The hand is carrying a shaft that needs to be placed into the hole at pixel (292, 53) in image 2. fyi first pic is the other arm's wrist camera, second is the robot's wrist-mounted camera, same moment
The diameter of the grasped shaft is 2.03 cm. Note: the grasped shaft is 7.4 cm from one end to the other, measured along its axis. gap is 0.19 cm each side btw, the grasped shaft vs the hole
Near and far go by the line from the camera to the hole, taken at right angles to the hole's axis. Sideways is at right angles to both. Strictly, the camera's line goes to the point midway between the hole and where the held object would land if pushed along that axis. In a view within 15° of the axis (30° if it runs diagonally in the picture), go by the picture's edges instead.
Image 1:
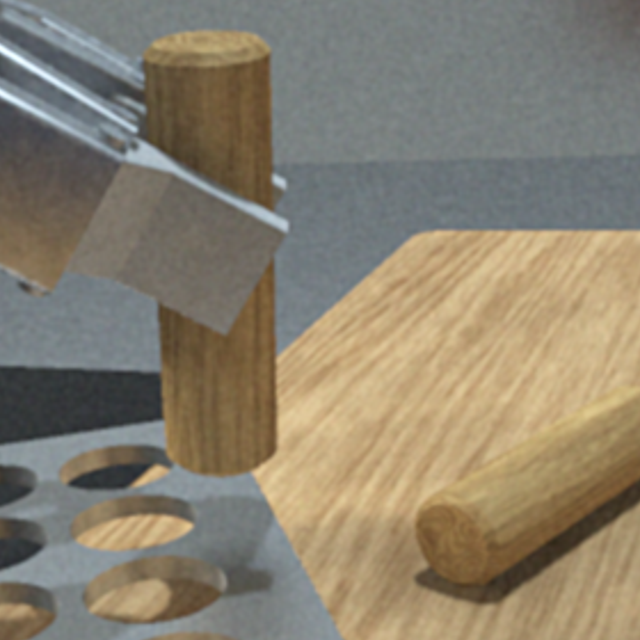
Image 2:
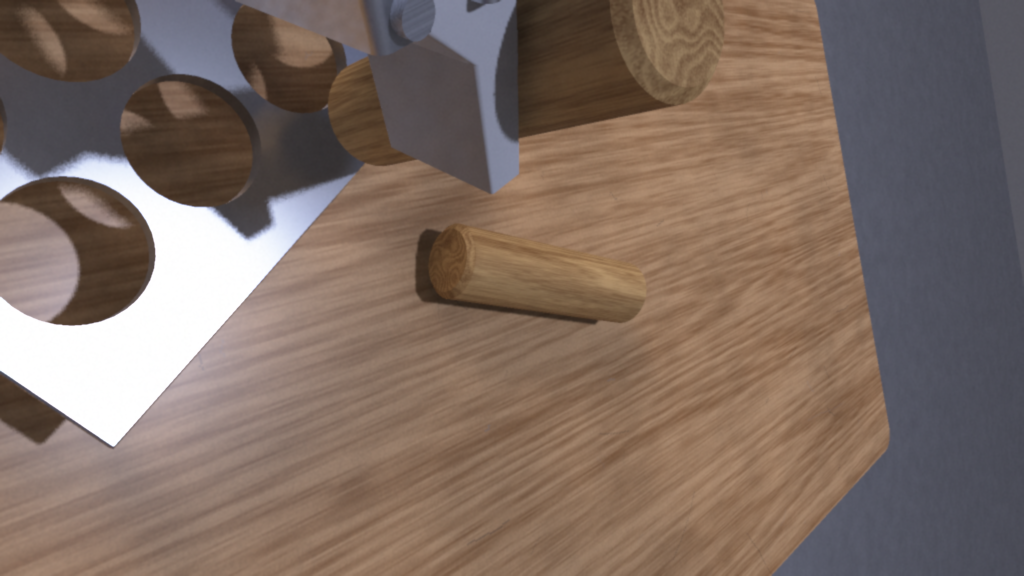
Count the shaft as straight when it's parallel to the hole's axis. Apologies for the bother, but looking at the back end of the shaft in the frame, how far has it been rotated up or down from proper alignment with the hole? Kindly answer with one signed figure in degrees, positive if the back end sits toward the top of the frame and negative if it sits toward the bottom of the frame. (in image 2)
-3.3°
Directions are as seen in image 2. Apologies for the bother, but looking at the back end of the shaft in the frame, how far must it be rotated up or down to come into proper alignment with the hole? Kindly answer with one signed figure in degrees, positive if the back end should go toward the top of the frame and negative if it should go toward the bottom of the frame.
+3.3°
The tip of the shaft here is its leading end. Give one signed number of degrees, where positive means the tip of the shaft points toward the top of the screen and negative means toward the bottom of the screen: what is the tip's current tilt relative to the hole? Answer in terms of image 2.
3.3
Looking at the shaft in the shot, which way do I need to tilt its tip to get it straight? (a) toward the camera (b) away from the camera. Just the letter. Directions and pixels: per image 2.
a
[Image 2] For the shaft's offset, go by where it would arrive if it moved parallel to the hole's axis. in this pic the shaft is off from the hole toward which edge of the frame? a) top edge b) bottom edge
b
